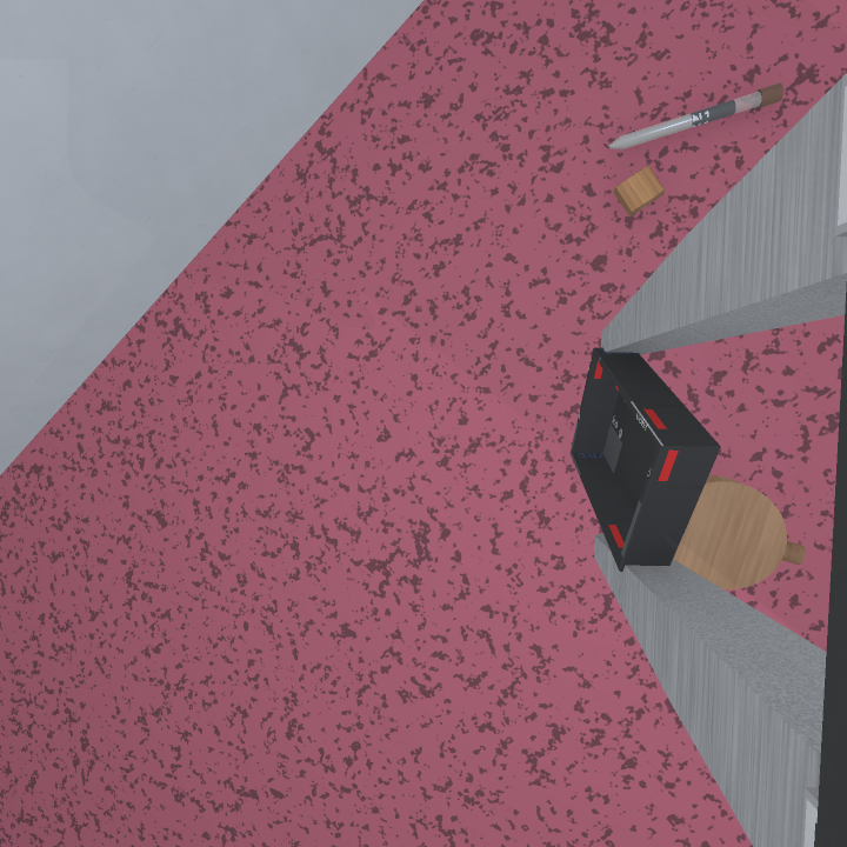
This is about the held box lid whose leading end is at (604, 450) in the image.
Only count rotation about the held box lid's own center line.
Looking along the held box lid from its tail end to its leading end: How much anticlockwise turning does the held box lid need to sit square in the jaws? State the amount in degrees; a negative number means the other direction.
-30
